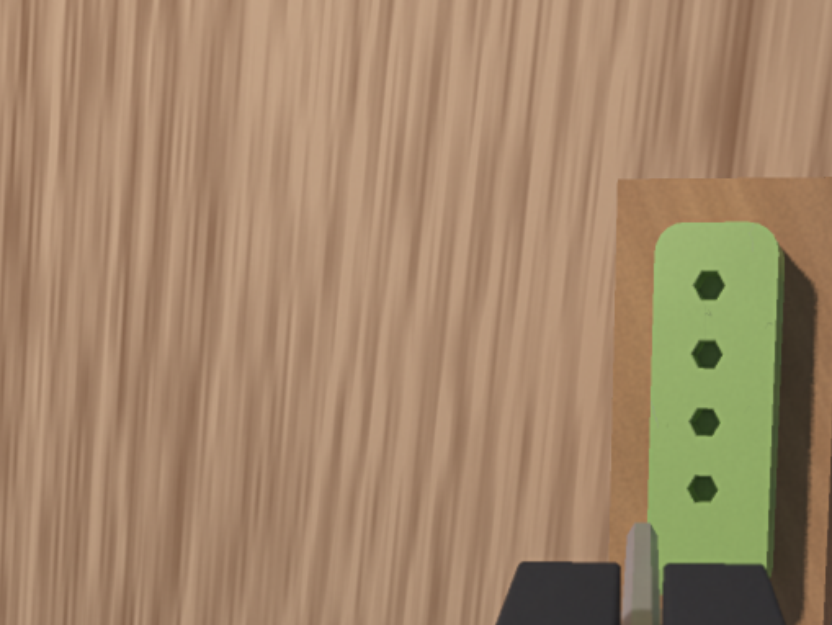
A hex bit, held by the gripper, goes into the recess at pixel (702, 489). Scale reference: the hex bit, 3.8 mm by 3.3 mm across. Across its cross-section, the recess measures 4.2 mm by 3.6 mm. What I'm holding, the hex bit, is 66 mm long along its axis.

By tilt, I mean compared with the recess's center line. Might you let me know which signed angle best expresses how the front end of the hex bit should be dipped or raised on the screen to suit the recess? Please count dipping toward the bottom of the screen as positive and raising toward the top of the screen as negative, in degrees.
+9°
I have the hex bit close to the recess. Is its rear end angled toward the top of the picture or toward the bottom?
Bottom
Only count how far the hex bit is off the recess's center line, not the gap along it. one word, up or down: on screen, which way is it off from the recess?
down
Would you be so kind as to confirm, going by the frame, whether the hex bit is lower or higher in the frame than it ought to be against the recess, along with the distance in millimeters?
Lower, 5.1 mm
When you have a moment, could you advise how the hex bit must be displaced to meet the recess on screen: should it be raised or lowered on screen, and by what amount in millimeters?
Raised, 5.1 mm
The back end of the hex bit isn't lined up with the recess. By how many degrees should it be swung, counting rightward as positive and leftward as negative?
-12°
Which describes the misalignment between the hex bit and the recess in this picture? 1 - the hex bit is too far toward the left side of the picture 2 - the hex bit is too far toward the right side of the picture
1
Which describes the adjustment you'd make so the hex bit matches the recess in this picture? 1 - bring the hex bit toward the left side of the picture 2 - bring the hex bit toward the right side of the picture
2
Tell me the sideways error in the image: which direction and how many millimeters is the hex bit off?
Left, 5.6 mm
